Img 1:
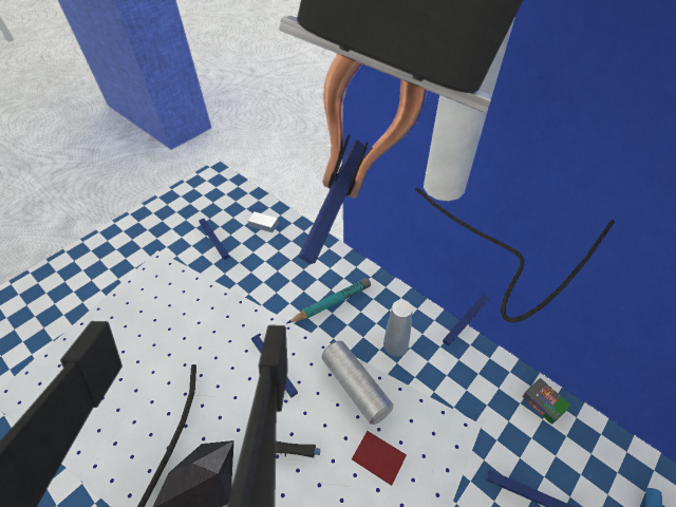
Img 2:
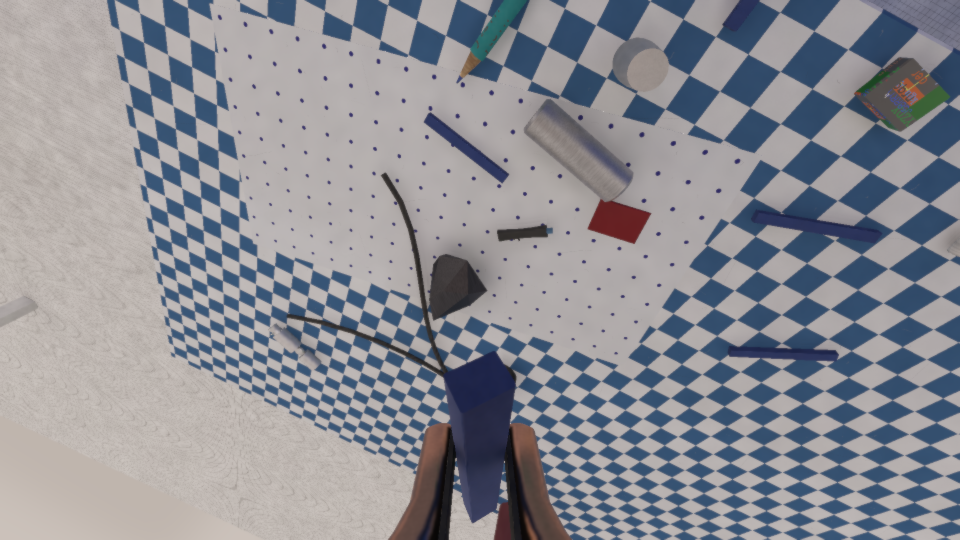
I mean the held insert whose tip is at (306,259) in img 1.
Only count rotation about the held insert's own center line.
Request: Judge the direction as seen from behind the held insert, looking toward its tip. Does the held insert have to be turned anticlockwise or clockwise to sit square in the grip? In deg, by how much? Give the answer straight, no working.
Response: clockwise, 27°
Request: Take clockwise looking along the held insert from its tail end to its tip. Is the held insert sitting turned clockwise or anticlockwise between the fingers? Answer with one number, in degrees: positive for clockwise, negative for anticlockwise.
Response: -27
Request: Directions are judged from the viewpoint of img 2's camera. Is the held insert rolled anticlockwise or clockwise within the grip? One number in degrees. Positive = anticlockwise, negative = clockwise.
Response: 27
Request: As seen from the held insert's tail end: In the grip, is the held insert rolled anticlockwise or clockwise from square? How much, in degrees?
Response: anticlockwise, 27°
